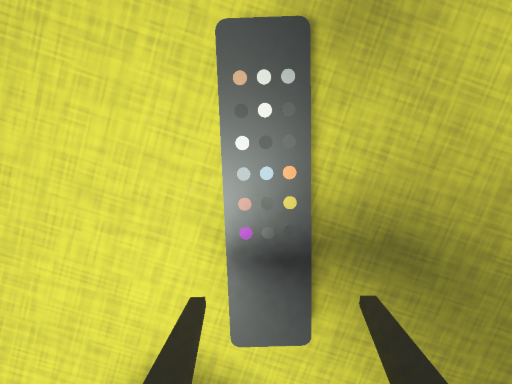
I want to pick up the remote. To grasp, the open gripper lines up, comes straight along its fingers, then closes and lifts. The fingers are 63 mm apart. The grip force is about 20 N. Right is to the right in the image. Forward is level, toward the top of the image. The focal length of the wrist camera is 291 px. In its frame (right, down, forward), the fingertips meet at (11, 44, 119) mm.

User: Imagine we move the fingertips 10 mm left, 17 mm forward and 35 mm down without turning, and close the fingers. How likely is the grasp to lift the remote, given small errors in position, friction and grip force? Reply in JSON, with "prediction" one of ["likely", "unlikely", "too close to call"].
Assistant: {"prediction": "unlikely"}
